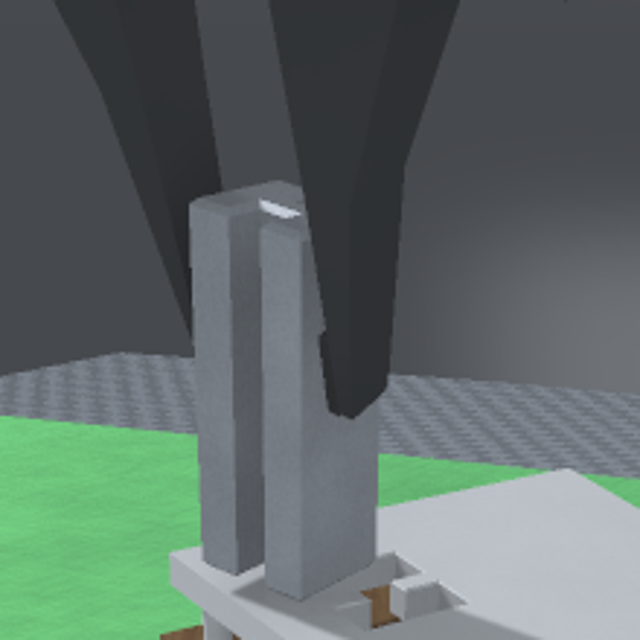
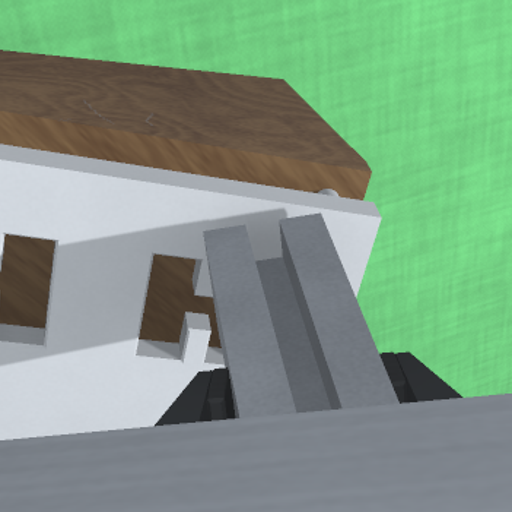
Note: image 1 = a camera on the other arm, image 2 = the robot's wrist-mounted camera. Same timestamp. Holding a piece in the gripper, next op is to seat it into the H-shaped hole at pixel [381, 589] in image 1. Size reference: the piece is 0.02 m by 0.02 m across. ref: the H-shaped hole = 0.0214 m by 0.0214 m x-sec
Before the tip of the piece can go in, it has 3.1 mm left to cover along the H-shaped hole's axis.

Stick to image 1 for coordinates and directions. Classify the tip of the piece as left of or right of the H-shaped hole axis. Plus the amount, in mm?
Left, 15.0 mm
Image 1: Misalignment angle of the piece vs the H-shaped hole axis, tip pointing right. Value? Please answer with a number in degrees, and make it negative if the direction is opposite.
0
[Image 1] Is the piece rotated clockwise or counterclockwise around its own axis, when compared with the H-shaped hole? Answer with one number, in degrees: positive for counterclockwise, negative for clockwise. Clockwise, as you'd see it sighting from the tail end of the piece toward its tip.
19
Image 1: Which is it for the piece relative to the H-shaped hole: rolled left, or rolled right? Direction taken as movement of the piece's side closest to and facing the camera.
Right
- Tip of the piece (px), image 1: [290, 566]
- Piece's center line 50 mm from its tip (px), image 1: [289, 268]
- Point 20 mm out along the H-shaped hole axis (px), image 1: [384, 480]
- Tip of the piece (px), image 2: [267, 270]
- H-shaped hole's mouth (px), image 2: [203, 314]
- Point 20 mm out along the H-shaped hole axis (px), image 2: [214, 378]
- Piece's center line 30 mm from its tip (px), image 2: [295, 369]
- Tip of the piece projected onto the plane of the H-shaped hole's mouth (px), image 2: [264, 262]
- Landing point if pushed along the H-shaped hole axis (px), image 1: [290, 583]
